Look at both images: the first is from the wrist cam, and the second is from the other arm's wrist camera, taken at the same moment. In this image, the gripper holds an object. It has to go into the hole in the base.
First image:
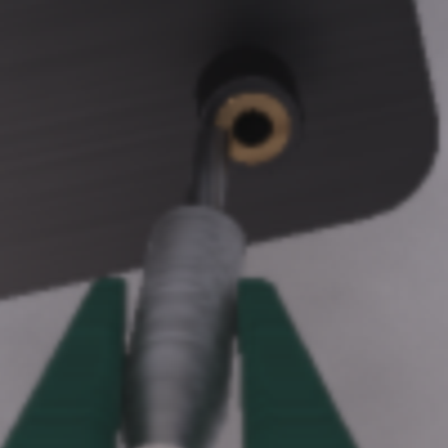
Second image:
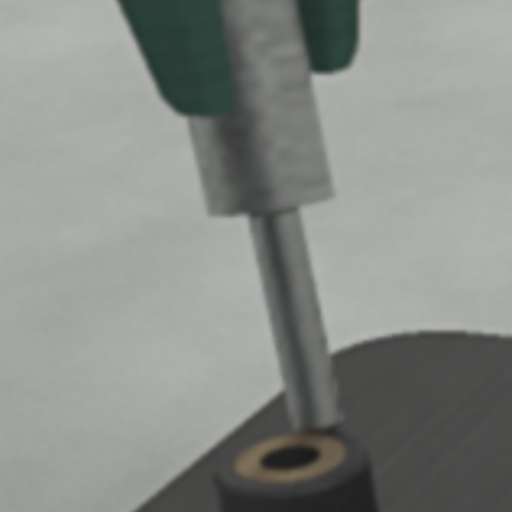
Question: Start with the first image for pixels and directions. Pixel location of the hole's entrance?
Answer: x=252, y=128
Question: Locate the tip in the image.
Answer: x=214, y=136
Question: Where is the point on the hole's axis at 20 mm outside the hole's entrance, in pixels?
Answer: x=267, y=214
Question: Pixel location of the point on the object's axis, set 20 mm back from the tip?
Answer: x=195, y=258
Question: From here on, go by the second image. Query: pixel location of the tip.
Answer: x=319, y=430
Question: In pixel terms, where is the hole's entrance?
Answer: x=290, y=458
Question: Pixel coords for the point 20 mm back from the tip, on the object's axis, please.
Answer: x=266, y=179
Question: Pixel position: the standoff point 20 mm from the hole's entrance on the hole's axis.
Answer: x=248, y=217
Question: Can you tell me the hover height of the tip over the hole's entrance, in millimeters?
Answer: 0.4
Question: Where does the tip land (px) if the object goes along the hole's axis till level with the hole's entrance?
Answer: x=320, y=435
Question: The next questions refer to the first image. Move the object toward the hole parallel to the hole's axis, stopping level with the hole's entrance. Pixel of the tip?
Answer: x=214, y=134
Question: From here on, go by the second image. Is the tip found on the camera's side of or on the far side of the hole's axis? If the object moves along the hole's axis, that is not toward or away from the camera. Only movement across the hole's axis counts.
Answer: far side
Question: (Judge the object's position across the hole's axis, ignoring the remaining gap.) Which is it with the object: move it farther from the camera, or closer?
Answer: Move it closer to the camera, 3.5 mm.
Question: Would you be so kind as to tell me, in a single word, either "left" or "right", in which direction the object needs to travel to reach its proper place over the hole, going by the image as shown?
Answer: left
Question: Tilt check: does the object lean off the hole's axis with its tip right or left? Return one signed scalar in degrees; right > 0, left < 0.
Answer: 2
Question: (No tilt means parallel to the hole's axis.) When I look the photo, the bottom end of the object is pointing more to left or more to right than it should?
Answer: right
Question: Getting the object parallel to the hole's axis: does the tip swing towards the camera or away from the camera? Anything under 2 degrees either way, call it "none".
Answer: away
